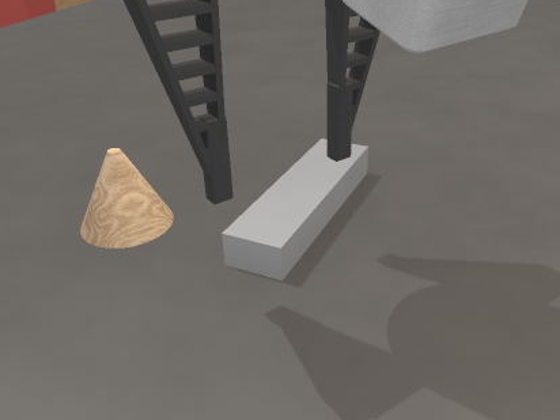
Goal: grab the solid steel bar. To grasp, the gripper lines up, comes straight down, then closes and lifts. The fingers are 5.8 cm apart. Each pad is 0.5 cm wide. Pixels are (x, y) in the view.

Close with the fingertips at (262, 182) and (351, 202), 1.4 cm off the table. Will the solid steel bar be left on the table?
No.
